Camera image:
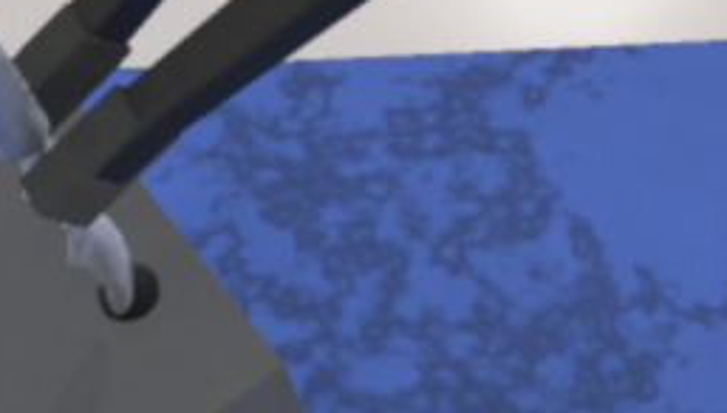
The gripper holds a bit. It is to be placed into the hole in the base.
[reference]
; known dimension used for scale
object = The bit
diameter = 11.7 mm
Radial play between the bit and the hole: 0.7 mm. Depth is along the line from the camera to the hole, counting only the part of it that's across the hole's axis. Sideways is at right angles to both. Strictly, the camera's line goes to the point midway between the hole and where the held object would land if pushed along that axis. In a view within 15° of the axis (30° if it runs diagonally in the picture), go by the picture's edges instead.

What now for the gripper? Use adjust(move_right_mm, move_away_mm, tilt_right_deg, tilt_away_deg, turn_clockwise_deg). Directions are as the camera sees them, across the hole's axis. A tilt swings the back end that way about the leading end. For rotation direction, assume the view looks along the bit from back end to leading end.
adjust(1.1, 1.8, 3, 0, 0)
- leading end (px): (120, 288)
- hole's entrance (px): (128, 291)
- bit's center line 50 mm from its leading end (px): (47, 177)
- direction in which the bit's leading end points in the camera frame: [0.29, 0.49, 0.82]
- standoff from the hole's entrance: 5.9 mm
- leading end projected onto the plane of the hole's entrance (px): (126, 301)
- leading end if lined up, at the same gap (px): (121, 278)
